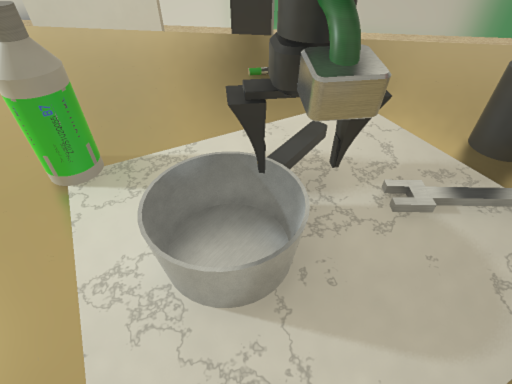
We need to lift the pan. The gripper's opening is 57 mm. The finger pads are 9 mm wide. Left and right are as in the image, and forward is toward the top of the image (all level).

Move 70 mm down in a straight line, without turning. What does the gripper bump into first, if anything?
Nothing
